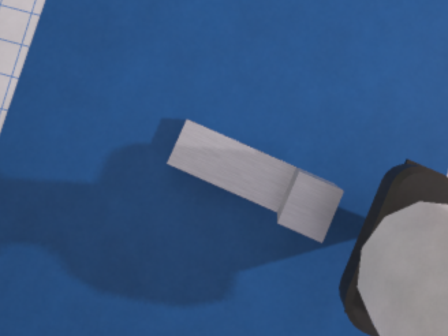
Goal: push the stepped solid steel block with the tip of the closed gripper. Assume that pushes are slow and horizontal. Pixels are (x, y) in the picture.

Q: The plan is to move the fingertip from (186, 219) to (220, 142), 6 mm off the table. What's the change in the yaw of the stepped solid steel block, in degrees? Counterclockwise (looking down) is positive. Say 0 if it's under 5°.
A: -31
